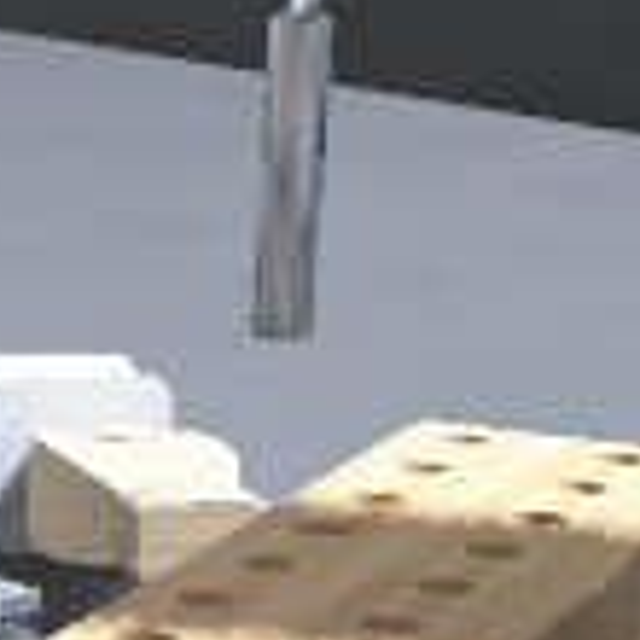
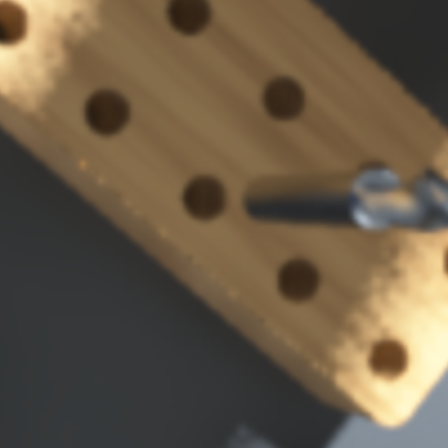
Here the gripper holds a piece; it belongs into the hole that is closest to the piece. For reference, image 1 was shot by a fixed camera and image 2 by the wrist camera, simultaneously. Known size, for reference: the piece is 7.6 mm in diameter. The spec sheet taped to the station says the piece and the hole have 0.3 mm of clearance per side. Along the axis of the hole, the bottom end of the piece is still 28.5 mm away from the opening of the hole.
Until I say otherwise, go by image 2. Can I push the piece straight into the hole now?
Yes. It's lined up and straight, so slide it straight in.
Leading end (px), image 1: (281,336)
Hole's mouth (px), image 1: (267,562)
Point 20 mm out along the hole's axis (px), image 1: (278,404)
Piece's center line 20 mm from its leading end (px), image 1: (291,174)
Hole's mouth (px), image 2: (204,198)
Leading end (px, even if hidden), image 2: (264,199)
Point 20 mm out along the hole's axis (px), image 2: (244,198)
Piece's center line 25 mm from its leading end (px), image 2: (331,199)
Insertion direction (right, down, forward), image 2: [-0.23, -0.02, 0.97]
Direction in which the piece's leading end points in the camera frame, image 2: [-0.23, -0.02, 0.97]
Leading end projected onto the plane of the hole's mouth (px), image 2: (204,199)
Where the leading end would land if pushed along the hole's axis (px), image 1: (266,562)
